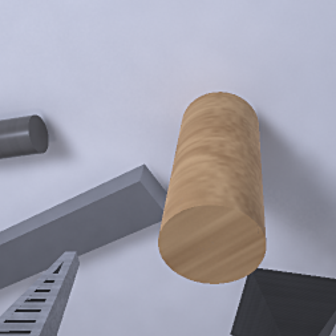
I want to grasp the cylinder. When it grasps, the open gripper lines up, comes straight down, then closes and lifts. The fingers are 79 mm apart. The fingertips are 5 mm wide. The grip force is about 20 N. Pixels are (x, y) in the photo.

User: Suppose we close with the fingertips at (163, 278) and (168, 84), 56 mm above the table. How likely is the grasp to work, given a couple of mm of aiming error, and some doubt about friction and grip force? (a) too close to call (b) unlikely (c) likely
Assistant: b
